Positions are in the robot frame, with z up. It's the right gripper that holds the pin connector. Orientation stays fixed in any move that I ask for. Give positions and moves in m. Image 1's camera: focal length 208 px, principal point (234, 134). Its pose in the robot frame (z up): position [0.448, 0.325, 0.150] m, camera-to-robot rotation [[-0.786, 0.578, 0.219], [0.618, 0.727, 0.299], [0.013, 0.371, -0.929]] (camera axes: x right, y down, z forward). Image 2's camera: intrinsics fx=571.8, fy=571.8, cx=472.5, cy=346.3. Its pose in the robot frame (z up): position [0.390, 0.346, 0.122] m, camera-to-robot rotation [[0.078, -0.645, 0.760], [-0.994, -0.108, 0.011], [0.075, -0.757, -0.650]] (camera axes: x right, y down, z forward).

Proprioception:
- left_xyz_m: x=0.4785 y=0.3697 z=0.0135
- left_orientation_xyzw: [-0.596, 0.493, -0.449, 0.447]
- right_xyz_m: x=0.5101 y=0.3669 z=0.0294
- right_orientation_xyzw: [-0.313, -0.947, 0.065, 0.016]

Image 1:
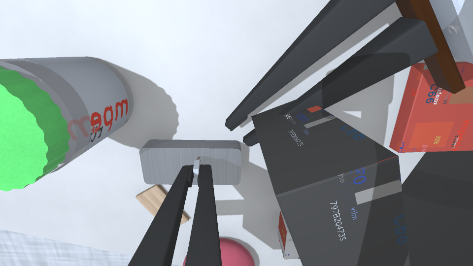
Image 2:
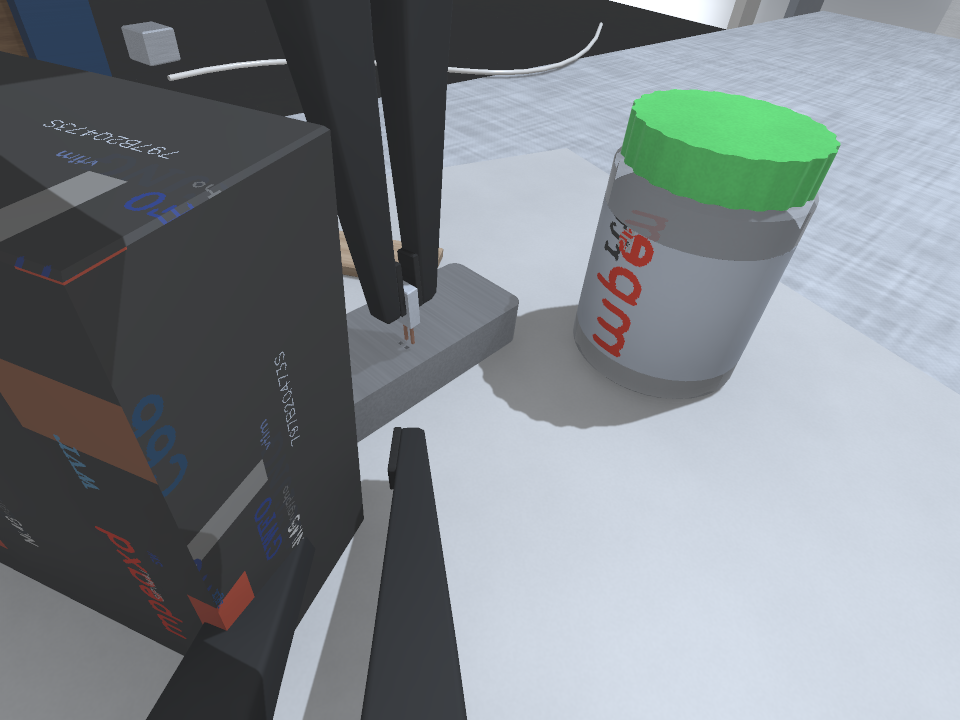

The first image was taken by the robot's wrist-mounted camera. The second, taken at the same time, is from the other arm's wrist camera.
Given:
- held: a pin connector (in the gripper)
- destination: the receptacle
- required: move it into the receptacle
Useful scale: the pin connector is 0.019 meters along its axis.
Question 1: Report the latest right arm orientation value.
[-0.313, -0.947, 0.065, 0.016]

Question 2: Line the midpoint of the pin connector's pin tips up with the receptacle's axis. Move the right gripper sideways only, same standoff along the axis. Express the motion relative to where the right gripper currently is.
x=0.0007 y=0.0019 z=0.0000

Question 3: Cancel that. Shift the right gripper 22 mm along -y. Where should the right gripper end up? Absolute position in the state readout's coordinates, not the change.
x=0.5101 y=0.3449 z=0.0294
